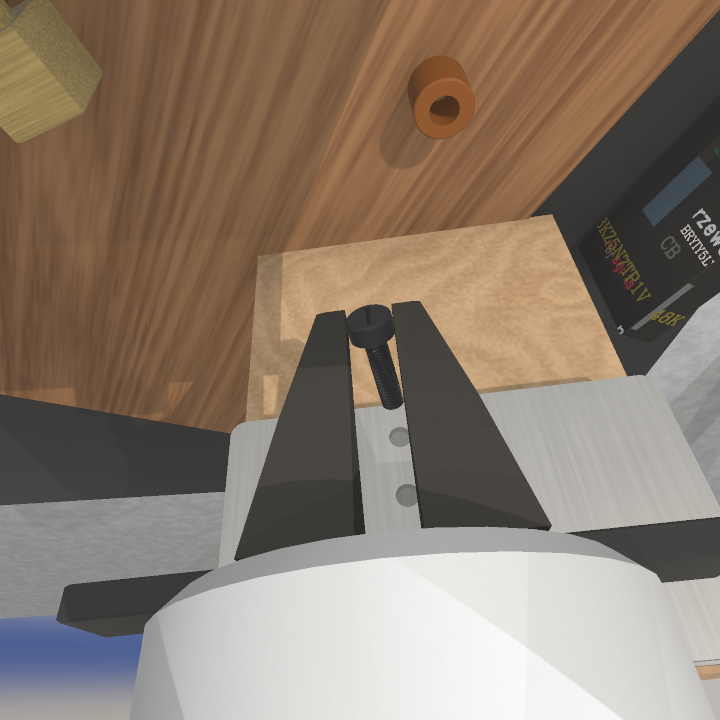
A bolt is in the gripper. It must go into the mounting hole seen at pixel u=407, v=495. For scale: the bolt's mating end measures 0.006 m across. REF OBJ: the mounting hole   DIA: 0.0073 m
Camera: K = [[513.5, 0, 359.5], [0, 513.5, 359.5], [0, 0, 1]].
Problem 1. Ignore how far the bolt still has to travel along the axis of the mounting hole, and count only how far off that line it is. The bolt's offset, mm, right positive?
-1.0 mm
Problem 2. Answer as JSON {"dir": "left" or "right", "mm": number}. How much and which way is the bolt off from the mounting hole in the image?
{"dir": "left", "mm": 1.0}
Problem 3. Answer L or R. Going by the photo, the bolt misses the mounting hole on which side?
L
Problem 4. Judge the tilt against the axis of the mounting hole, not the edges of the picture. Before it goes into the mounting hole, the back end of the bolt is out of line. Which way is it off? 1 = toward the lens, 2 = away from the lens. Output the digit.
2
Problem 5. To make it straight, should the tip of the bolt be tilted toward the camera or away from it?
The tip should be tilted 18° away from the camera.
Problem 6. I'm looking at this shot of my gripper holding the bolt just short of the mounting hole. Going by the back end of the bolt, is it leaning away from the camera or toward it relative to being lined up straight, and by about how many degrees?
Away from the camera, 18°
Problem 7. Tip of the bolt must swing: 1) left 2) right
1
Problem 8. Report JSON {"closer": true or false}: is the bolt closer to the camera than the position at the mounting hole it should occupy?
{"closer": false}
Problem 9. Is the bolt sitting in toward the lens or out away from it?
out
